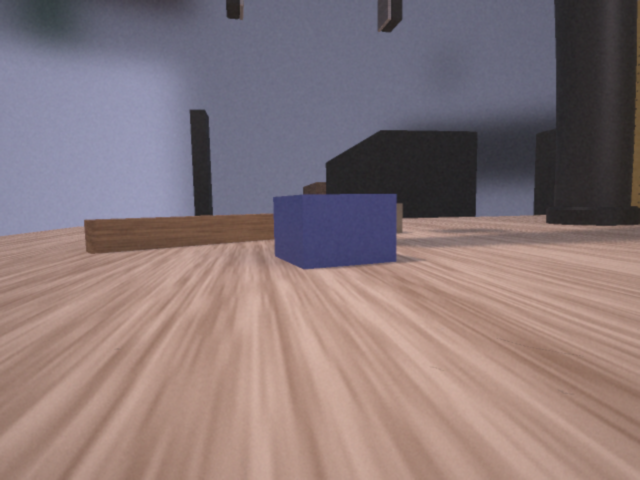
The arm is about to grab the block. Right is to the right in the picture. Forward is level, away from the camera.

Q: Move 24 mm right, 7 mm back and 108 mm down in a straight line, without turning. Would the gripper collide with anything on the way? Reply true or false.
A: false
